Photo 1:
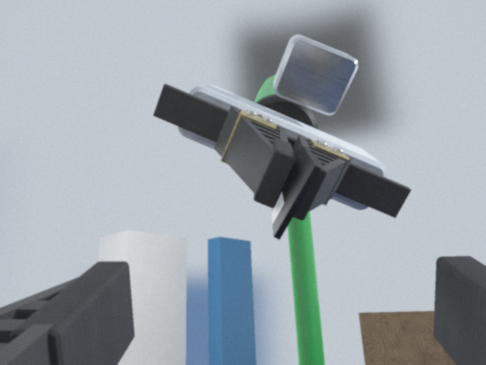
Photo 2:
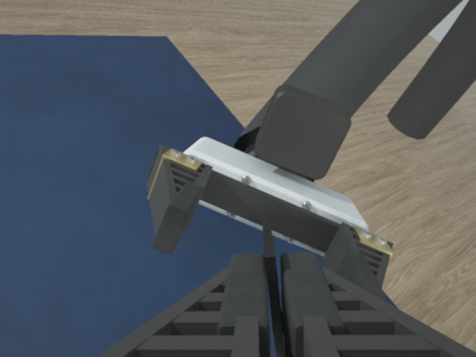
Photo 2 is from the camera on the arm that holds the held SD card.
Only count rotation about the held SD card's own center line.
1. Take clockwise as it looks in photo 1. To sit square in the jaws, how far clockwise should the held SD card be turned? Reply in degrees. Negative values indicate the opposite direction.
-4
